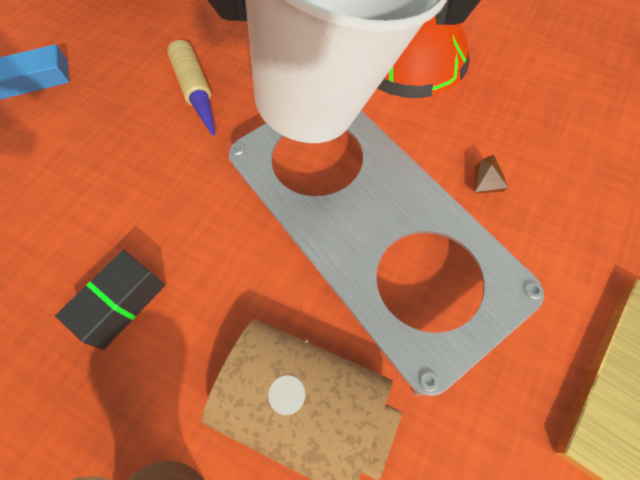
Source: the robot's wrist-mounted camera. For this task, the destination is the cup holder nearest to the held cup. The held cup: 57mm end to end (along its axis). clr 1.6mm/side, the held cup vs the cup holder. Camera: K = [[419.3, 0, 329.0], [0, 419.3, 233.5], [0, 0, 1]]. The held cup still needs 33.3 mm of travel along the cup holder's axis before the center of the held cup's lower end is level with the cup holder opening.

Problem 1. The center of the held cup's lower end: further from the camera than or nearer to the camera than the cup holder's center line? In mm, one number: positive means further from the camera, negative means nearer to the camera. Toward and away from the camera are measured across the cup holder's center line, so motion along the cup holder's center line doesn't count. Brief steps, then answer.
Lower end at (305, 100), cup holder at (317, 156)
Gap along the axis ≈ 33.3 mm
Pushed straight in, it lands at (311, 155)
Its miss has a component of 1.3 px further from the camera
Scale that way ≈ 1.89 px/mm
Offset = 1.3 / 1.89 = 0.7 mm
Answer: +0.7
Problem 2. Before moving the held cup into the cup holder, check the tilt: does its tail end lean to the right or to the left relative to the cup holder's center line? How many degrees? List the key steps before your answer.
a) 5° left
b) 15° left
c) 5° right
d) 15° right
Lower end at (305, 100)
30 mm back along its center line: (324, 32)
If it were straight, that would be at (297, 28)
The difference has a component of 26.3 px to the right
At about 3.35 px/mm, that's 26.3 / 3.35 = 7.9 mm
Its tail end leans asin(7.9 / 30) = 15° that way, so its lower end points to the left
Answer: d
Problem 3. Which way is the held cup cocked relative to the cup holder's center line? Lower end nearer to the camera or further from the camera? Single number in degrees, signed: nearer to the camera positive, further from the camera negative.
-3
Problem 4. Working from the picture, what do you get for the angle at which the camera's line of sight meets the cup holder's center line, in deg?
36°
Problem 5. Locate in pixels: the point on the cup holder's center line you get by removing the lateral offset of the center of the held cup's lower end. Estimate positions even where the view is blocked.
(312, 101)
